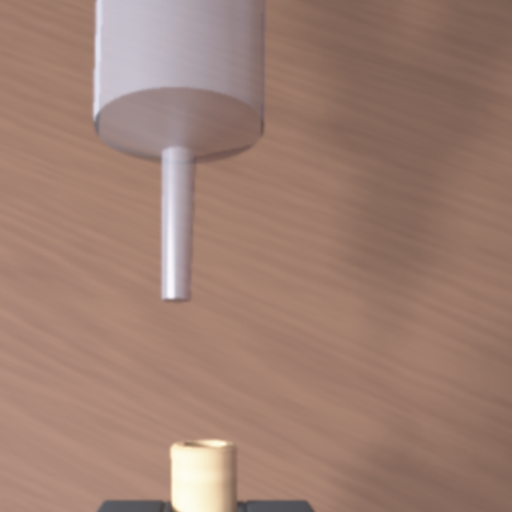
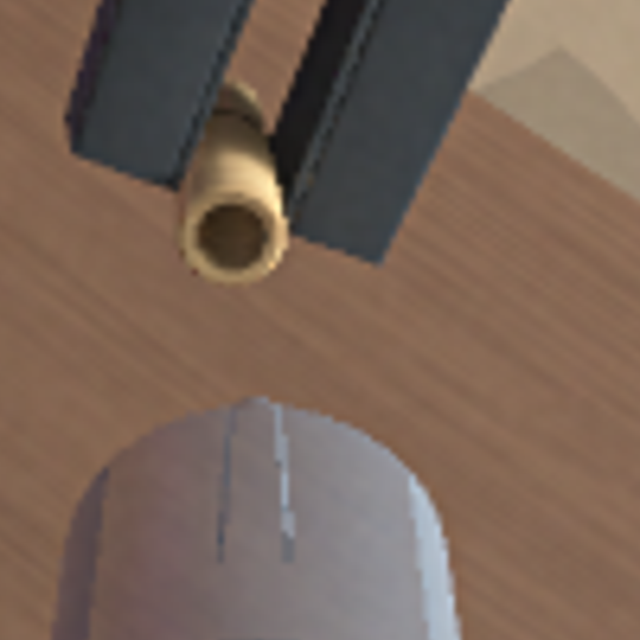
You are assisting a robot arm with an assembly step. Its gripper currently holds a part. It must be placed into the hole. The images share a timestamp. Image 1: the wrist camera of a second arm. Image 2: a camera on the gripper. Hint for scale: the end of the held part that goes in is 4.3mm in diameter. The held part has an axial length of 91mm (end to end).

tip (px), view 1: (176,300)
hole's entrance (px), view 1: (204,443)
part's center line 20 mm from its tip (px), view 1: (179,142)
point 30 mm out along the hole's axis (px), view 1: (202,179)
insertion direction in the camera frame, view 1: [0.01, 1.00, 0.01]
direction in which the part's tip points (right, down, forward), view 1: [-0.02, 1.00, -0.06]
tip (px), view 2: (254,420)
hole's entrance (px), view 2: (231,237)
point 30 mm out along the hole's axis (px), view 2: (250,389)
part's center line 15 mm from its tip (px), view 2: (254,523)
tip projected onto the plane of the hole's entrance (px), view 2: (243,332)
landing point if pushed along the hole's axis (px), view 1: (177,436)
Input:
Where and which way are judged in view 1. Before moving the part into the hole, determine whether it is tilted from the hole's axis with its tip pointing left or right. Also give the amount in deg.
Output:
1° left
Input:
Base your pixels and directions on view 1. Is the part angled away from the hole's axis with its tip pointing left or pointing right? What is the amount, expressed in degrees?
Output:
1° left
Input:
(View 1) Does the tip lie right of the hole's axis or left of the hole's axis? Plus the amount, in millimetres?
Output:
3 mm left
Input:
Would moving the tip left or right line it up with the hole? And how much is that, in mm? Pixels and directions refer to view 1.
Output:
3 mm right
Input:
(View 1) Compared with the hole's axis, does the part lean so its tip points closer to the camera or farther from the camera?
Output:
closer
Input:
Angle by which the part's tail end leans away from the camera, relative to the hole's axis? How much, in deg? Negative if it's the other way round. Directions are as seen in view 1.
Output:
4
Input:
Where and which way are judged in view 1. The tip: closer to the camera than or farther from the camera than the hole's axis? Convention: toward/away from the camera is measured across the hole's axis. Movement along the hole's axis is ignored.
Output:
farther
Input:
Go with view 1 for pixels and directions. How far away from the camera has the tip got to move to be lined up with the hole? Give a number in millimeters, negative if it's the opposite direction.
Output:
-6
